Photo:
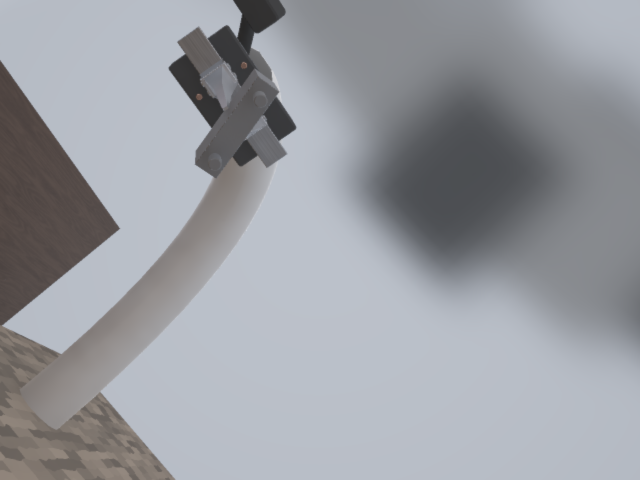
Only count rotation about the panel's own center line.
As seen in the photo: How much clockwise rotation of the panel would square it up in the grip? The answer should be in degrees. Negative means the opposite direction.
19.3

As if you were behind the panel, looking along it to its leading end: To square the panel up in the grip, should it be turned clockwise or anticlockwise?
Anticlockwise

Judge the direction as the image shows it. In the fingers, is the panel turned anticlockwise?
Yes
